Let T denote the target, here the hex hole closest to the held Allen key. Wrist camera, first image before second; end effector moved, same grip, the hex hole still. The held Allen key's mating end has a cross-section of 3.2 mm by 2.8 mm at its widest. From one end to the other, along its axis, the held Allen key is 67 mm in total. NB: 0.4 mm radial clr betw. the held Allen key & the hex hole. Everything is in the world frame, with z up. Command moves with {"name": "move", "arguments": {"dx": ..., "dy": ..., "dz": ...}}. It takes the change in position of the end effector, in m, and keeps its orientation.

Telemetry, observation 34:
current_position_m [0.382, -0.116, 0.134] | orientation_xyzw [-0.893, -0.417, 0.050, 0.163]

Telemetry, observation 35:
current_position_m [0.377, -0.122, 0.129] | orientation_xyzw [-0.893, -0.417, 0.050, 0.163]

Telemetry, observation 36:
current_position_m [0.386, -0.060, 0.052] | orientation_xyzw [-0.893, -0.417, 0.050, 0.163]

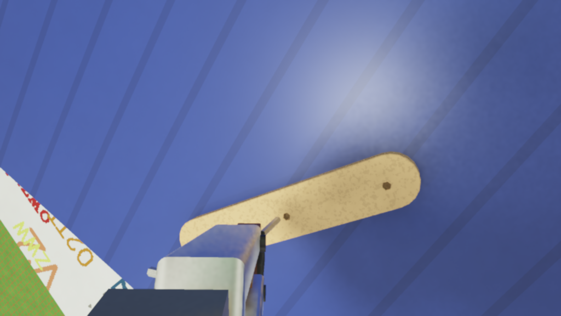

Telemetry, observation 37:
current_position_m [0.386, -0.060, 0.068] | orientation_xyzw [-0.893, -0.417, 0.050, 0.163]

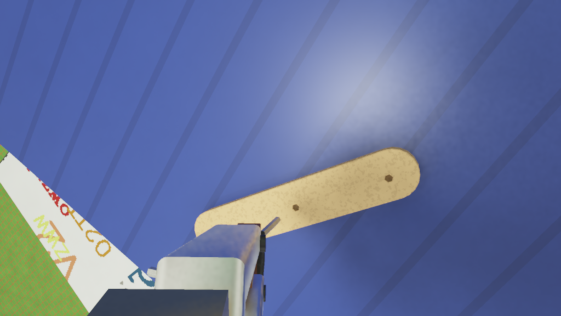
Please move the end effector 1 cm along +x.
{"name": "move", "arguments": {"dx": 0.010, "dy": 0.000, "dz": 0.000}}
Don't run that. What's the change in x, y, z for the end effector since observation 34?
[0.004, 0.056, -0.066]
